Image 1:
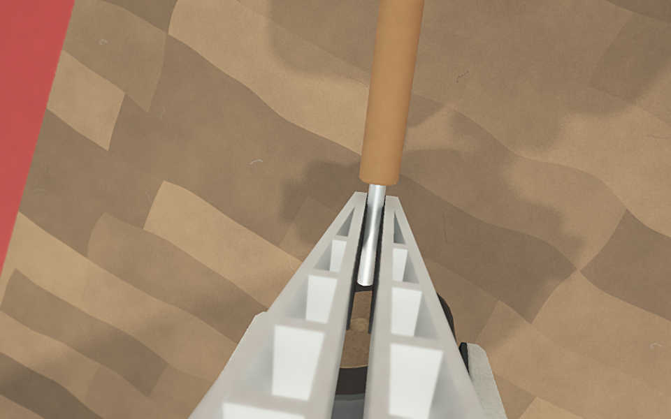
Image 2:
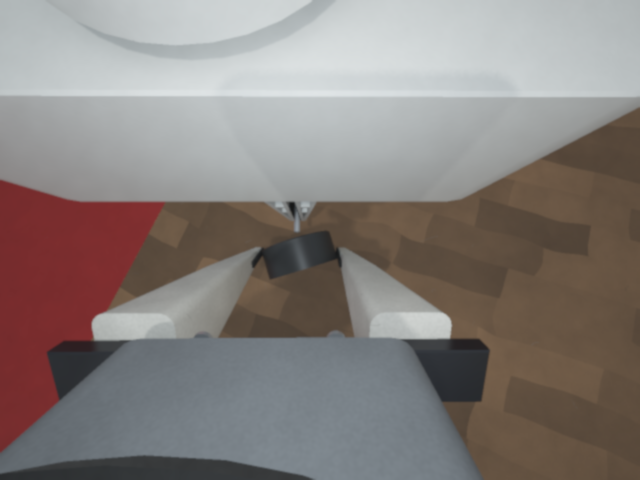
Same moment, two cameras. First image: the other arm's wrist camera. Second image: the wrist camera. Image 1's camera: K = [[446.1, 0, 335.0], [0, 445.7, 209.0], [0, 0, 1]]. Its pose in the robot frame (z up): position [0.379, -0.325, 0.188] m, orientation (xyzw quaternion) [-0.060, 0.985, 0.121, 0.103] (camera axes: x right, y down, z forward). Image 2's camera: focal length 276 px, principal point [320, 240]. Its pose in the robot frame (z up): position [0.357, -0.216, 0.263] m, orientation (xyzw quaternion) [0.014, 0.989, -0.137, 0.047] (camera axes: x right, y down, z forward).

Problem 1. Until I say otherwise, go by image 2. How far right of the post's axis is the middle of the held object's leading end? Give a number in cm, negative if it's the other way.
-0.08

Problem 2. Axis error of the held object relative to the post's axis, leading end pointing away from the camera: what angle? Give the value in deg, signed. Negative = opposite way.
-6

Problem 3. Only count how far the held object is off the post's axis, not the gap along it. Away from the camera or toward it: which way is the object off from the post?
toward

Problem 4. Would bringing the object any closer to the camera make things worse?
Yes

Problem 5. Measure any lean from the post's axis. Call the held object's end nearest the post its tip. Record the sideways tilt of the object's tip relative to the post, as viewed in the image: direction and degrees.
Left, 18°
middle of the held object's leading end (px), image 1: [358, 324]
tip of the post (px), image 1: [364, 282]
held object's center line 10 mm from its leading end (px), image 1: [365, 354]
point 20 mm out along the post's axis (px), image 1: [356, 344]
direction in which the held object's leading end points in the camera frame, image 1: [-0.21, -0.90, -0.39]
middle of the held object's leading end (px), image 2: [295, 241]
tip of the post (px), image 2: [297, 232]
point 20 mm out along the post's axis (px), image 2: [296, 259]
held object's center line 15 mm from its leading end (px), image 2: [302, 262]
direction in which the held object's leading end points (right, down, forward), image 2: [-0.29, -0.95, 0.08]
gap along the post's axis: 0.86 cm
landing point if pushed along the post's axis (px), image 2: [296, 229]
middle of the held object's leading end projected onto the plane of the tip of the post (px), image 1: [362, 295]
